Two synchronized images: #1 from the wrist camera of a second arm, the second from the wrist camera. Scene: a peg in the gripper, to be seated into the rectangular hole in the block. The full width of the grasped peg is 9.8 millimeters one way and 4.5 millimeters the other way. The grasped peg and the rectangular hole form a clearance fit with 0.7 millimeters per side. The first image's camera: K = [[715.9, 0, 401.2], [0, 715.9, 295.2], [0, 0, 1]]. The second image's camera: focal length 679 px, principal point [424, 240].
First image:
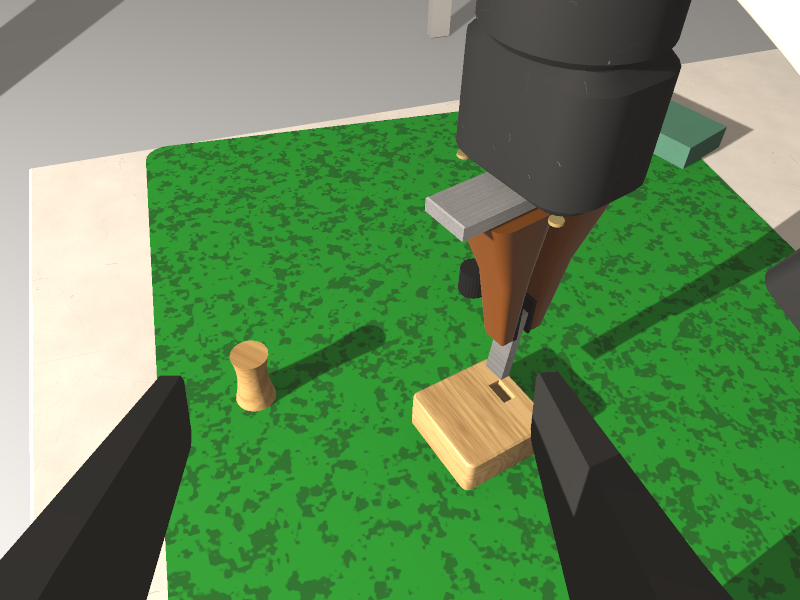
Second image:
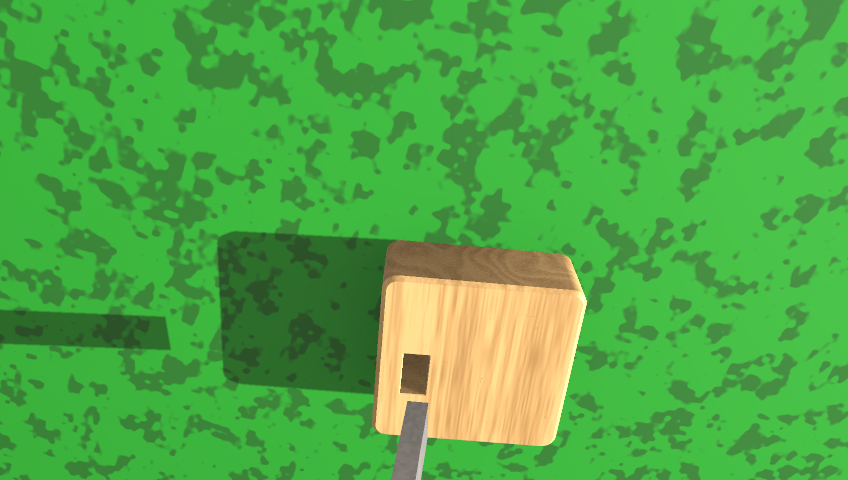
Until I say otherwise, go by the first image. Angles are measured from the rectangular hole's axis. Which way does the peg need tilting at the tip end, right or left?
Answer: Right
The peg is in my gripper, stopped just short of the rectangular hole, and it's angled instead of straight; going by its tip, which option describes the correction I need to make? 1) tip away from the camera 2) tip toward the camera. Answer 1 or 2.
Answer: 1
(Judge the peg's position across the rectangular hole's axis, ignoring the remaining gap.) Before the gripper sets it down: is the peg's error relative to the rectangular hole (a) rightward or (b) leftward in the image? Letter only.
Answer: b
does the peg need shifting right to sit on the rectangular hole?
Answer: yes
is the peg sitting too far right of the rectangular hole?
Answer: no
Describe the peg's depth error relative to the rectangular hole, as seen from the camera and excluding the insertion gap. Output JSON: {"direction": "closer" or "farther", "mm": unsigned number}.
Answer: {"direction": "farther", "mm": 1.8}
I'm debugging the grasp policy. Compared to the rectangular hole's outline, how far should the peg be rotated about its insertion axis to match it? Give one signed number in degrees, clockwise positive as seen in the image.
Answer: 4°
